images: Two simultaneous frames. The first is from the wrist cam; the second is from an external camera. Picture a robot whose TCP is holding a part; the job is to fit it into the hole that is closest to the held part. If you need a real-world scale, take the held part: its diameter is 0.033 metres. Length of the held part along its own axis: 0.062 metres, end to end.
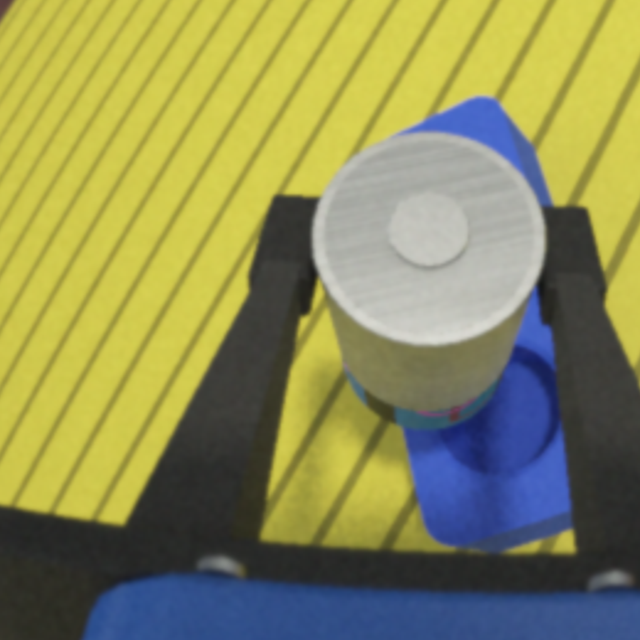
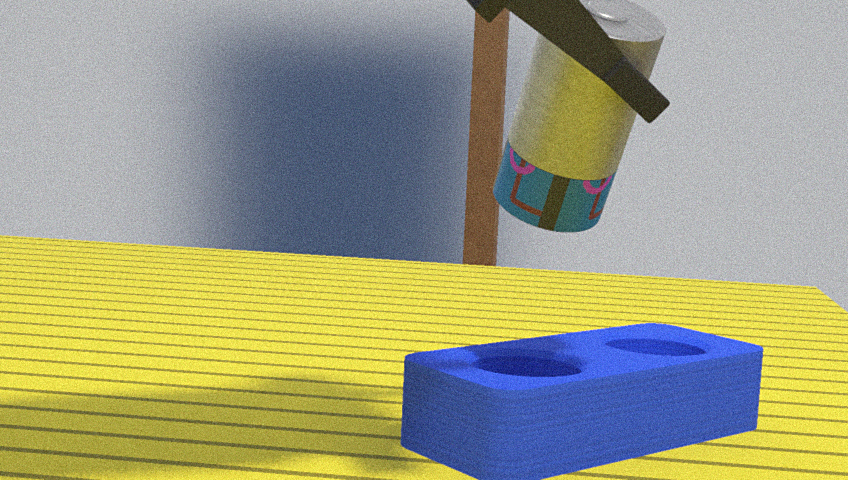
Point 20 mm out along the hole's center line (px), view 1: [462, 389]
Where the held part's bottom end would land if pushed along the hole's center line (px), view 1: [514, 401]
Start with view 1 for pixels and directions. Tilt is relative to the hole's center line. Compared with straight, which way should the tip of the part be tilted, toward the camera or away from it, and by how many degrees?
Toward the camera, 23.7°
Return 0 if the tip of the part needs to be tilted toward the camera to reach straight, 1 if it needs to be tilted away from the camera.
0
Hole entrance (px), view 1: [495, 406]
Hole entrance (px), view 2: [526, 361]
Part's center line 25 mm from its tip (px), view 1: [426, 312]
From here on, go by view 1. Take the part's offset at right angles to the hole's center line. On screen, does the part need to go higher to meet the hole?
No
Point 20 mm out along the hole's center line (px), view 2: [529, 297]
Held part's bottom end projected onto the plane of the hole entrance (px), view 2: [536, 365]
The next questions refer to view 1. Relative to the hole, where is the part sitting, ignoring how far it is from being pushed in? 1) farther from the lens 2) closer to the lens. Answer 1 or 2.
2
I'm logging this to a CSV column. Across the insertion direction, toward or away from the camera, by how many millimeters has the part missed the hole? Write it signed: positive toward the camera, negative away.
4
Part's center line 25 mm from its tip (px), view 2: [570, 128]
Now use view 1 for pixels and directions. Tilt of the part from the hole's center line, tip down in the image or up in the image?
Down
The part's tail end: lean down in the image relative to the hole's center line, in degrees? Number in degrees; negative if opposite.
-13.5
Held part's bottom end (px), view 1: [424, 350]
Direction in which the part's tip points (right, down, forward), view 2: [-0.22, 0.82, 0.53]
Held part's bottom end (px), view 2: [546, 202]
